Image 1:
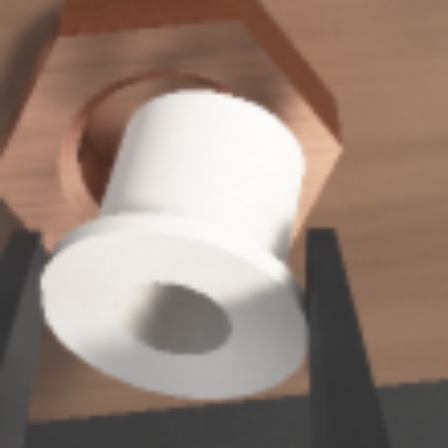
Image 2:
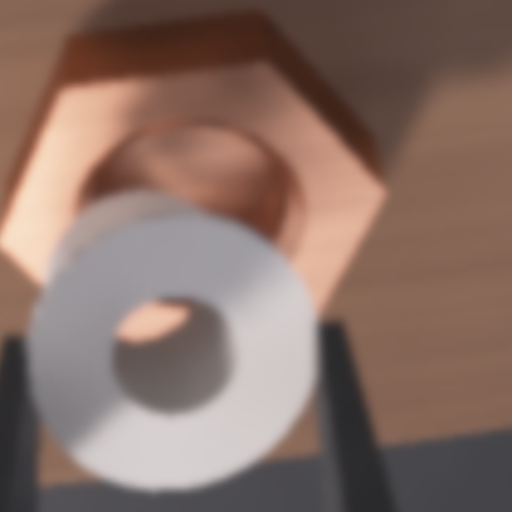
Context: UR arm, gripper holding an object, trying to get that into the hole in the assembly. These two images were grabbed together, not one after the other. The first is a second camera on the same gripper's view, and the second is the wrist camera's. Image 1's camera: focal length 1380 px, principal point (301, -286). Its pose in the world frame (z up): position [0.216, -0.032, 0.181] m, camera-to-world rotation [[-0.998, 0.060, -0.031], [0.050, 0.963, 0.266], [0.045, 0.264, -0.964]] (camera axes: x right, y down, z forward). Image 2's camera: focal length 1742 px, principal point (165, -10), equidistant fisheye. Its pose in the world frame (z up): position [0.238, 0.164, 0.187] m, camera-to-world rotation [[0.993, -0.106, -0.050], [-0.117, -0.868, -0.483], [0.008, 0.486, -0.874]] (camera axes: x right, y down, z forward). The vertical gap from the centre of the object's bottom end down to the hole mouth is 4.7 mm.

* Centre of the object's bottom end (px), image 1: (213, 154)
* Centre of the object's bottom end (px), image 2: (140, 284)
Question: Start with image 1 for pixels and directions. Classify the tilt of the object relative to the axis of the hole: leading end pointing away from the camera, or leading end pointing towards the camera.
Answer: Towards
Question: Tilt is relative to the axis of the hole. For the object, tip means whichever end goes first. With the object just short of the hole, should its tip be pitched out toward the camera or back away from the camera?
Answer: Back away from the camera
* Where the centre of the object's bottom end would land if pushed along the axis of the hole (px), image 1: (214, 130)
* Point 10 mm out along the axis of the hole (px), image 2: (192, 279)
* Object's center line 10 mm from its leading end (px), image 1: (194, 232)
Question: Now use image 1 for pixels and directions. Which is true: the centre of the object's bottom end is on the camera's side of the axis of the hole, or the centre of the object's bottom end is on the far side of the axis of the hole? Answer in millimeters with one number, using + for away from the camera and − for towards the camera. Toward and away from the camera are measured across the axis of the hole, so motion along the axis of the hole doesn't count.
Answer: -4.8
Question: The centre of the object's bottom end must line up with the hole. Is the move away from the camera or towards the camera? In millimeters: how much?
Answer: 4.8 mm away
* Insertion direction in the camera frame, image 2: [-0.01, -0.49, 0.87]
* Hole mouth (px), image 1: (166, 166)
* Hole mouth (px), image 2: (190, 219)
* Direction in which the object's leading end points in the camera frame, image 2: [-0.18, -0.17, 0.97]
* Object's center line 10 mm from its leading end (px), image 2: (157, 319)
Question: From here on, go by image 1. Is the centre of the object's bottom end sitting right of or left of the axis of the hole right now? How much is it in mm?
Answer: 5.2 mm right
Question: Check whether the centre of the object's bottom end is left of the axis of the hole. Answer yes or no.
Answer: No
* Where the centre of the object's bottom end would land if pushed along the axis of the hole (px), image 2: (140, 256)
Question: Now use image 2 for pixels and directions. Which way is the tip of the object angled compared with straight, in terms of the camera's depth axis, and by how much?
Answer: Away from the camera, 19°
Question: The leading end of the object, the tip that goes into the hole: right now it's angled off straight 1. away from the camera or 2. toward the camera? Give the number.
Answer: 1
